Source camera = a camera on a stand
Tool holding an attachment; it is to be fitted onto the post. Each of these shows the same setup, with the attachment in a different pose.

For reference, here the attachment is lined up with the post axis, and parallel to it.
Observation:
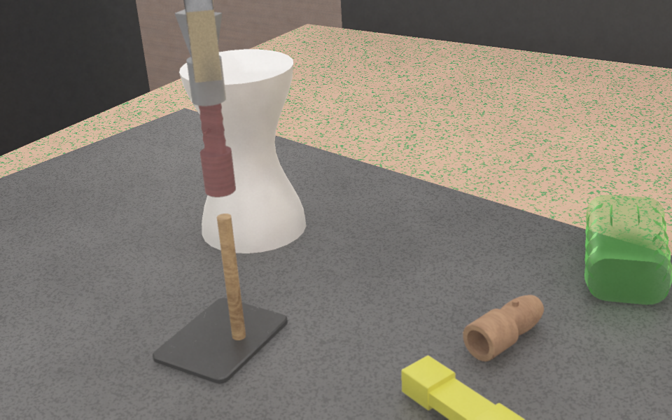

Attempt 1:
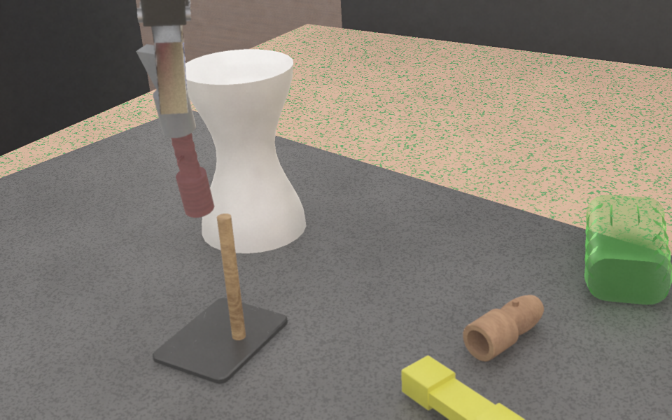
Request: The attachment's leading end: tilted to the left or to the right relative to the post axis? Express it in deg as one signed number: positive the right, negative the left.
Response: +5

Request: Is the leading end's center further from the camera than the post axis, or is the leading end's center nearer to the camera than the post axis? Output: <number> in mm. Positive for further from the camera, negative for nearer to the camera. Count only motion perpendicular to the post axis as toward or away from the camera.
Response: +7.2

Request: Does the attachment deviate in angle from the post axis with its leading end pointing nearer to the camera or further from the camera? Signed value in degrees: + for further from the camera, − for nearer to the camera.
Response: +8

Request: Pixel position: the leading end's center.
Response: (199, 209)

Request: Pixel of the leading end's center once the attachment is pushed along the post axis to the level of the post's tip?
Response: (200, 211)

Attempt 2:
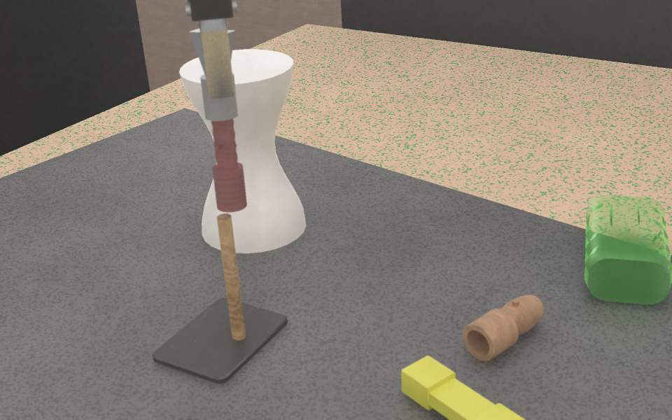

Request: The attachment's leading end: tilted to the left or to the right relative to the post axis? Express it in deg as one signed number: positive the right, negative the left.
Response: 0

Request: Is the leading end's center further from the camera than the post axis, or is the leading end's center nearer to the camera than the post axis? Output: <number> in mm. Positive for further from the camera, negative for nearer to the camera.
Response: +2.4

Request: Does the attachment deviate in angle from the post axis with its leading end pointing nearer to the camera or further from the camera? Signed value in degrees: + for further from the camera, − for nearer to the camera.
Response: -4

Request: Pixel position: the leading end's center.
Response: (232, 206)

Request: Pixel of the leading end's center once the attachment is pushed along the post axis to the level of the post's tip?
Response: (232, 212)

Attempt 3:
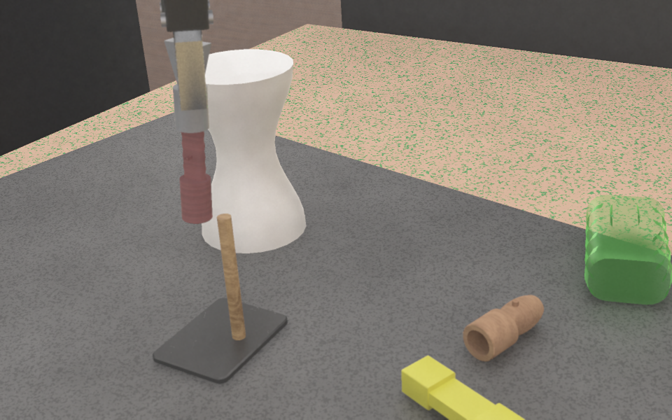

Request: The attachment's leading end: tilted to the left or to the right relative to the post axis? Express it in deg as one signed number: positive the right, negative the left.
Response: -4

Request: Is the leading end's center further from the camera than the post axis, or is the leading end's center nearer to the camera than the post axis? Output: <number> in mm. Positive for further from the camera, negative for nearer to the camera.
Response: -0.3

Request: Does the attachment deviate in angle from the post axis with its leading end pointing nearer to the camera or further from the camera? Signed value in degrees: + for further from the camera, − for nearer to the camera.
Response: -2

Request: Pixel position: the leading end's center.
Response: (197, 217)

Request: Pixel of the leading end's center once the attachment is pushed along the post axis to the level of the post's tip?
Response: (197, 220)

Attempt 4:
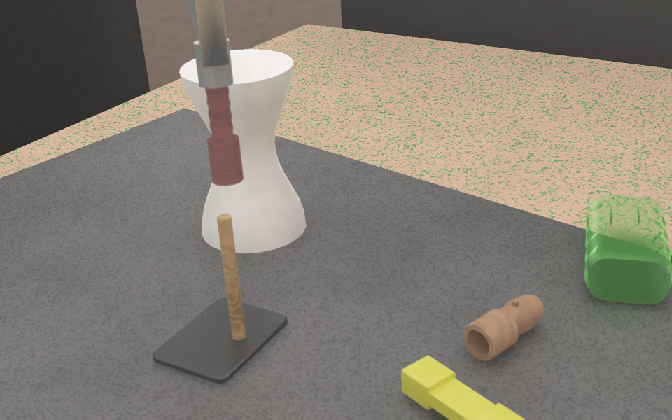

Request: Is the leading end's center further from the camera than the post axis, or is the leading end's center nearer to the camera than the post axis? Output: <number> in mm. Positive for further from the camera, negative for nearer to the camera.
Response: -6.0

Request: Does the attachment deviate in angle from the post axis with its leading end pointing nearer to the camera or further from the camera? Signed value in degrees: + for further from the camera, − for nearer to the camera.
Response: -5

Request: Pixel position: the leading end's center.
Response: (228, 180)

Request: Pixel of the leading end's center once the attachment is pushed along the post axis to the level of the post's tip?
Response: (233, 222)

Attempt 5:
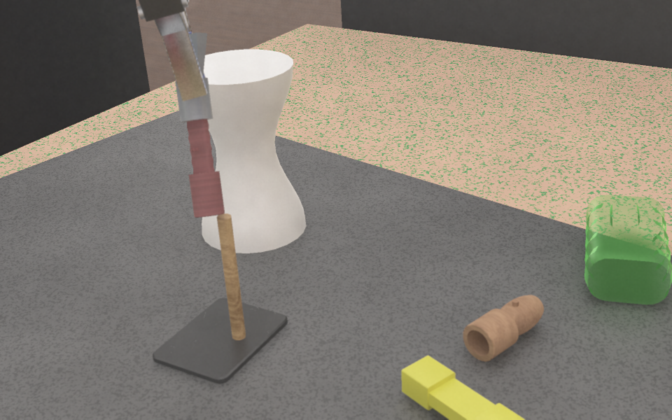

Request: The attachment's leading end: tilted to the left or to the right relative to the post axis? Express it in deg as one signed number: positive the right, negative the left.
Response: 0

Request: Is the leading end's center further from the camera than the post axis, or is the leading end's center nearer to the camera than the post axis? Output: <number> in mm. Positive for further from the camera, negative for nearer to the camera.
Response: -2.1

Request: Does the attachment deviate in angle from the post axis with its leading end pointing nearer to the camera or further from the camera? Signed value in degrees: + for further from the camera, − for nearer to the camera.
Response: -23

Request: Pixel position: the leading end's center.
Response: (209, 215)

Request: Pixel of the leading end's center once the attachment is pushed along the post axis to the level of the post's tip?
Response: (210, 220)

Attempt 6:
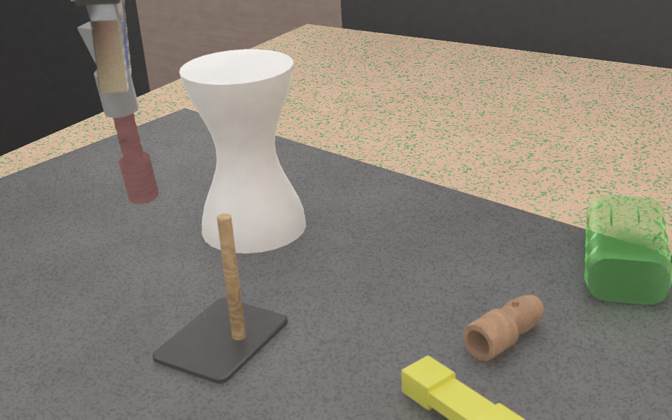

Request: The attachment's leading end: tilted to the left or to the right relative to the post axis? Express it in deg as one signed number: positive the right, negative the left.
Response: +4

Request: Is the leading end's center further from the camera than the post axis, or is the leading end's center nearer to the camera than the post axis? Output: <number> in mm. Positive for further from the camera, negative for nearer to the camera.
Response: +8.0

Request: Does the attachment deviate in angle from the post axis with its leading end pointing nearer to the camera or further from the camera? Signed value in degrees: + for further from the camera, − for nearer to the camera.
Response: +4

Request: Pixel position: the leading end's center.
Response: (143, 196)

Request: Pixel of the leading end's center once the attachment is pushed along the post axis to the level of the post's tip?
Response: (147, 218)

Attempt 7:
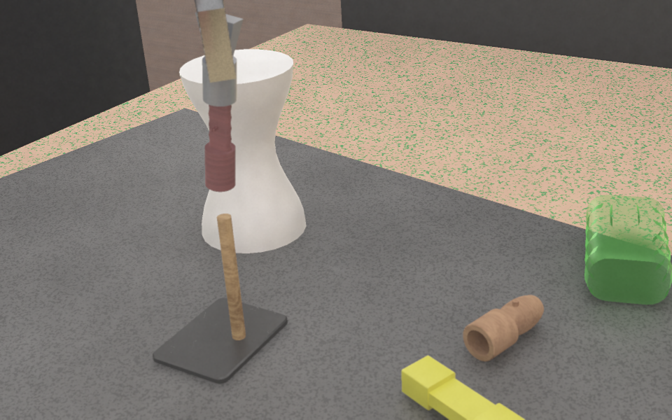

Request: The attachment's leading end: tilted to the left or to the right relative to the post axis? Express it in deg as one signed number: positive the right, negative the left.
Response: -6

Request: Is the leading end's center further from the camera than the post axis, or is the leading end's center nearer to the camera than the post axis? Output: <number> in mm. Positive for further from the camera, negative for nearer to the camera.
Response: +7.3

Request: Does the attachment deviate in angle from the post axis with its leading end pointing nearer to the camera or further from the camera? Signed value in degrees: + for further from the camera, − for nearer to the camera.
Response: +7

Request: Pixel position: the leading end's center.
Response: (220, 184)

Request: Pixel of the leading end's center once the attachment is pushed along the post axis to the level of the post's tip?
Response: (223, 208)
